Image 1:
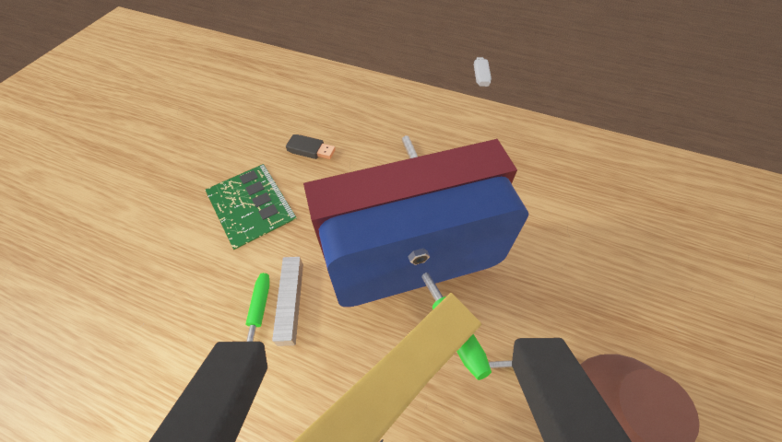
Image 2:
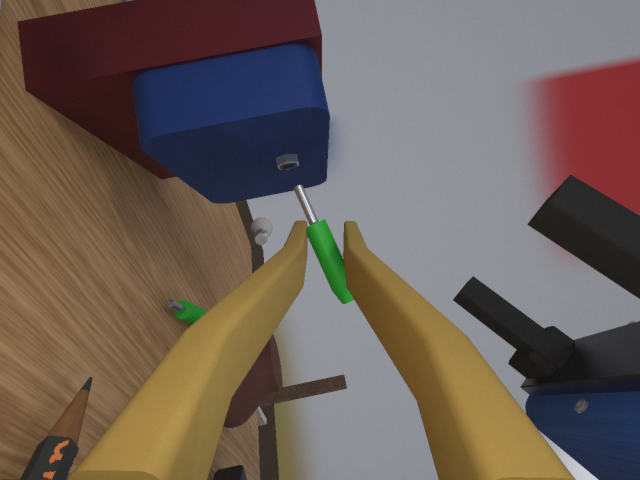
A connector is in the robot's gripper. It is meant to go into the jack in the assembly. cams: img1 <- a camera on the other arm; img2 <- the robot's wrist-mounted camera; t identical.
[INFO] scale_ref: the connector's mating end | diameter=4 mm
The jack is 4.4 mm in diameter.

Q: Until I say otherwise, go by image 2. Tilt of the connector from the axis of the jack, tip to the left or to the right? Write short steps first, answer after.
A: Tip at (297, 185)
50 mm back along its center line: (345, 292)
If it were straight, that would be at (320, 302)
The difference has a component of 27.2 px to the right
At about 2.4 px/mm, that's 27.2 / 2.4 = 11.3 mm
Its tail end leans asin(11.3 / 50) = 13° that way, so its tip points to the left
Final answer: Left

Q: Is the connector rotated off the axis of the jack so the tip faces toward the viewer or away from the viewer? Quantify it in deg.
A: 5° toward

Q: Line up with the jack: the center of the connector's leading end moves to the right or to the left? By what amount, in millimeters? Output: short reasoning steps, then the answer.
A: Tip at (297, 185), jack at (288, 166)
Gap along the axis ≈ 9.3 mm
Pushed straight in, it lands at (293, 164)
Its miss has a component of 4.9 px to the right
Scale that way ≈ 2.34 px/mm
Offset = 4.9 / 2.34 = 2.1 mm
Final answer: 2.1 mm left
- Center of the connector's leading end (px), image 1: (425, 274)
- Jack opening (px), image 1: (420, 259)
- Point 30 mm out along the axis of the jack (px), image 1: (441, 315)
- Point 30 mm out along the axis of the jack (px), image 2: (301, 234)
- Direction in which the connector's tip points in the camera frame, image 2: [-0.41, -0.91, 0.02]
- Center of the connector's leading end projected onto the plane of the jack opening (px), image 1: (418, 258)

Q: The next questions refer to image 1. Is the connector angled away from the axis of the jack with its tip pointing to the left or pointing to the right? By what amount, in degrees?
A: 8° left

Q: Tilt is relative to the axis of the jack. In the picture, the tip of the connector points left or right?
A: left
